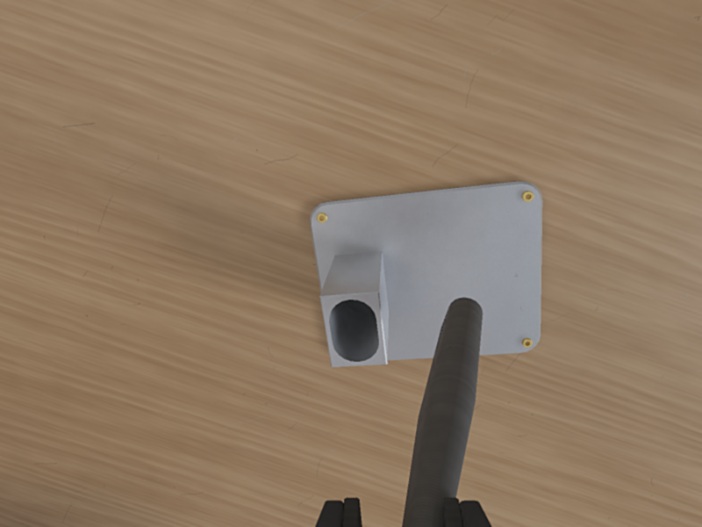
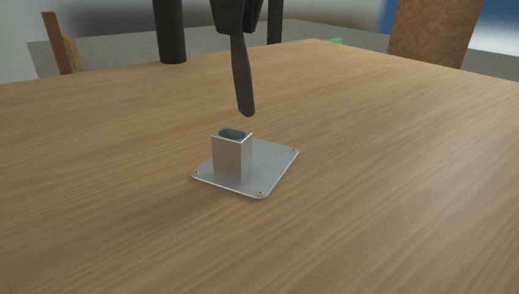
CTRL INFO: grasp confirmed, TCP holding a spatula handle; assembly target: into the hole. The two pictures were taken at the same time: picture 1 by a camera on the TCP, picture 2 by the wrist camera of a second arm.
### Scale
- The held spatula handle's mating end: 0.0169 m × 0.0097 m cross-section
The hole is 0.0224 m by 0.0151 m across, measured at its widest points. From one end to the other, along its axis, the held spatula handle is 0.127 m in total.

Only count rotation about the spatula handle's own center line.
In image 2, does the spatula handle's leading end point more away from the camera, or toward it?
Away
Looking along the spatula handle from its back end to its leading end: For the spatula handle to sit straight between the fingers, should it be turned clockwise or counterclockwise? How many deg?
Counterclockwise, 17.9 deg
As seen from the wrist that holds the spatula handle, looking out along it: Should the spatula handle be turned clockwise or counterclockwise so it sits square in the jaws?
Counterclockwise
